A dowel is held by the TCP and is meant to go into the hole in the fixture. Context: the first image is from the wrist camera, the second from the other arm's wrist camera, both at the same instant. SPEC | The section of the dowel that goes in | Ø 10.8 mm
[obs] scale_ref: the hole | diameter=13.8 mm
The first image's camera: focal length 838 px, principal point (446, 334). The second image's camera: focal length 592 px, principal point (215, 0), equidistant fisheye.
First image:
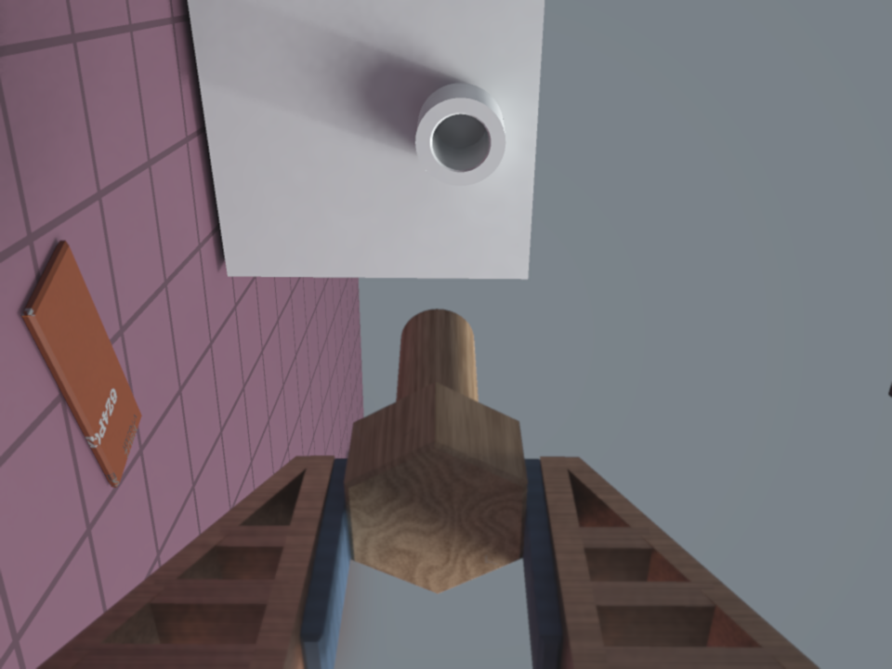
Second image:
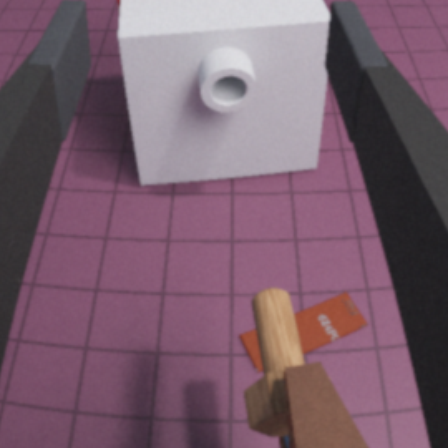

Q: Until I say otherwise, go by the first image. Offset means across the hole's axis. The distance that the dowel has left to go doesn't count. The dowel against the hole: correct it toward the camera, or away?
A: toward the camera

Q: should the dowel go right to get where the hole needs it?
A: yes
